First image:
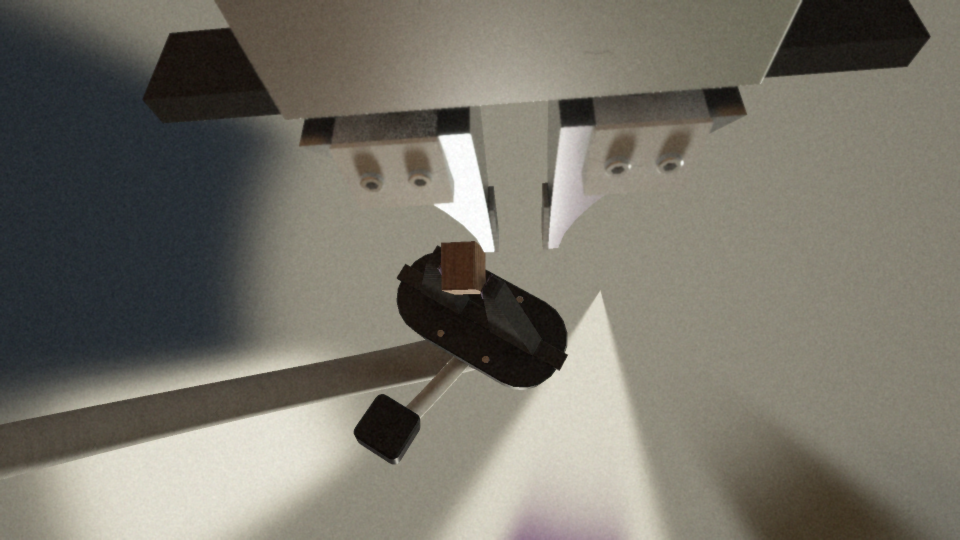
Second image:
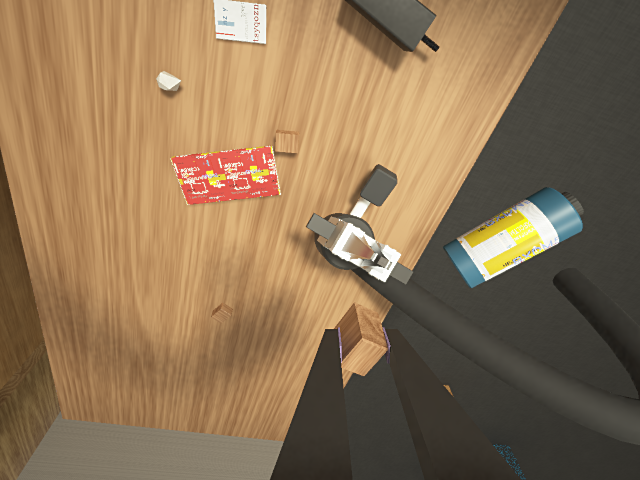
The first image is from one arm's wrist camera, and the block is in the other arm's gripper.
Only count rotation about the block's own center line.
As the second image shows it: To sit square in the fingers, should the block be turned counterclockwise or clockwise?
counterclockwise

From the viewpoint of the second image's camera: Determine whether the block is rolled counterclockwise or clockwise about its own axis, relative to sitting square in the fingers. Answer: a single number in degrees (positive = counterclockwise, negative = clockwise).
-30

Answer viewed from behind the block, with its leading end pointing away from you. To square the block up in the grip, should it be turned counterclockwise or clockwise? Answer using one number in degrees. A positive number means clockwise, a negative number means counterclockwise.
-30
